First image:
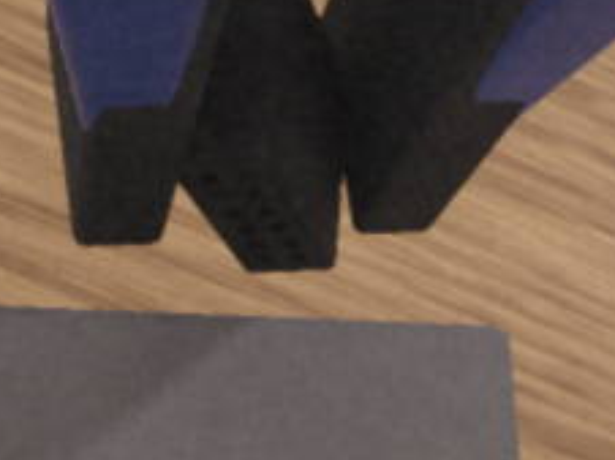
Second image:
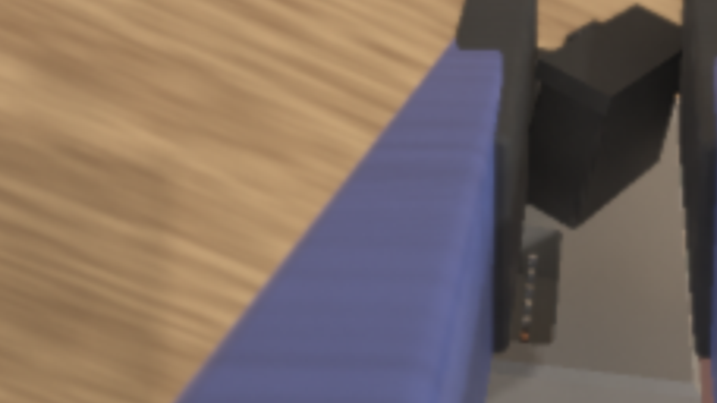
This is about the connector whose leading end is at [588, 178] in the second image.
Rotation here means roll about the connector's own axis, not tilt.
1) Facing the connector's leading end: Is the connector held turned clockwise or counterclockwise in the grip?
Counterclockwise
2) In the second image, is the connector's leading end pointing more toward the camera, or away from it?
Away
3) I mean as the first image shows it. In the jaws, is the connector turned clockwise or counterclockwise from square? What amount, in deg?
Counterclockwise, 29°
